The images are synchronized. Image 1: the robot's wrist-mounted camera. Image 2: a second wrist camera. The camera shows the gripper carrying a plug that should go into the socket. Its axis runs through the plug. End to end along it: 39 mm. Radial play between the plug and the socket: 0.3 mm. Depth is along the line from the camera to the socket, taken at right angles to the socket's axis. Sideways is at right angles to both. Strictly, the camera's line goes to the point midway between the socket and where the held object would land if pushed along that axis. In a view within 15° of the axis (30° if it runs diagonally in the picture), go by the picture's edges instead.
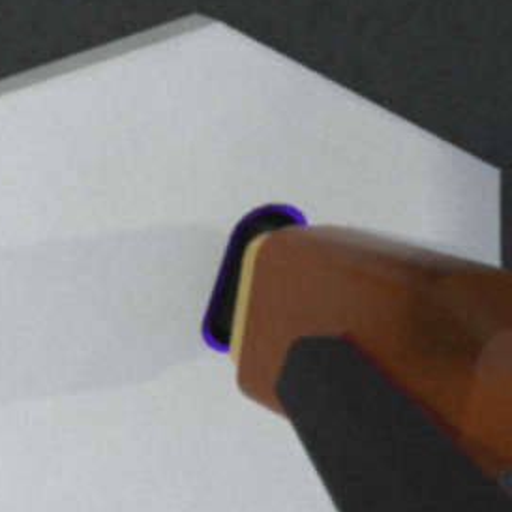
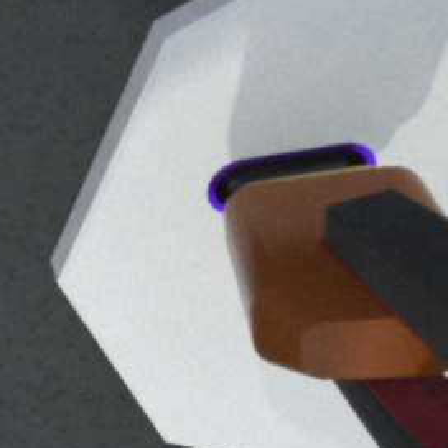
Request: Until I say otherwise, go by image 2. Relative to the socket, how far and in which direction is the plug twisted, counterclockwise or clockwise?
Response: It's twisted 4° counterclockwise.
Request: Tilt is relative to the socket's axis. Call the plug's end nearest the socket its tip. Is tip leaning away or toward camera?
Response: away
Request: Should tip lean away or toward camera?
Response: toward
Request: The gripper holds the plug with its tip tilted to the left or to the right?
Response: The tip is tilted to the right.
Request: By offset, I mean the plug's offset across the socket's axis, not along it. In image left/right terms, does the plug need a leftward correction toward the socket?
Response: Yes
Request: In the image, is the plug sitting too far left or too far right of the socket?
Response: Right
